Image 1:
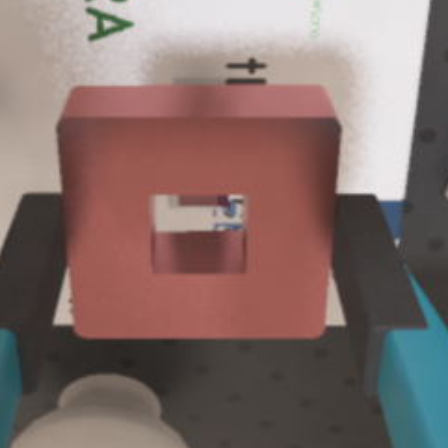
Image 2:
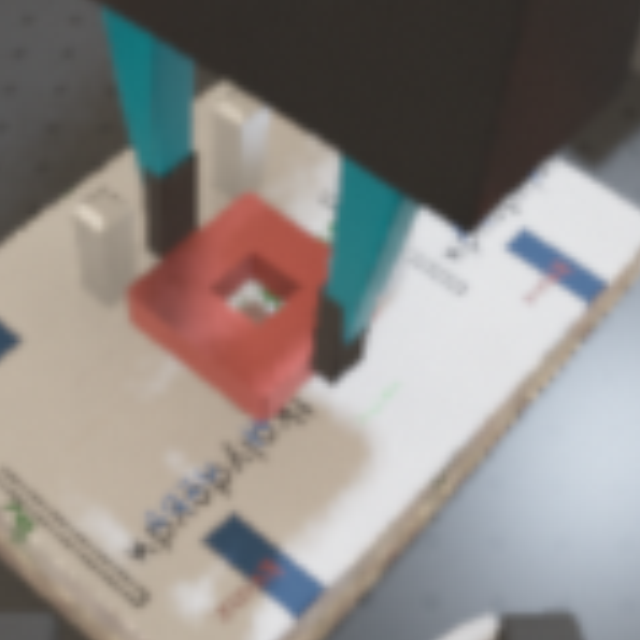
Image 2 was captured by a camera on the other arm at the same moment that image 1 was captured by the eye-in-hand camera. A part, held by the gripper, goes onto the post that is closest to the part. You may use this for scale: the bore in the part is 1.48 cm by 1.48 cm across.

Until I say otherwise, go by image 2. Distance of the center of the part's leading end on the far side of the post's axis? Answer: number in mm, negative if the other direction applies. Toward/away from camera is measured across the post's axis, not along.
-0.7

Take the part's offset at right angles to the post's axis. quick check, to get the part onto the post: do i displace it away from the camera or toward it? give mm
away from the camera, 0.7 mm
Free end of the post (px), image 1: (198, 189)
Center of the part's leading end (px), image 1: (198, 194)
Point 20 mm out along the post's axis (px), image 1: (198, 270)
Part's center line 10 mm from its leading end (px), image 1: (198, 231)
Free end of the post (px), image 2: (256, 315)
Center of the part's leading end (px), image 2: (254, 317)
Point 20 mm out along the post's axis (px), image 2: (259, 259)
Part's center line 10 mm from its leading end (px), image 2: (255, 289)
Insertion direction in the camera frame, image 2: [-0.03, 0.57, 0.82]
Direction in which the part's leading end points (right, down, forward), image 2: [-0.04, 0.58, 0.82]
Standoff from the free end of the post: 0.3 mm
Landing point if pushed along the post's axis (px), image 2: (254, 317)
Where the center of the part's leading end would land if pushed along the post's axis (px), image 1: (198, 193)
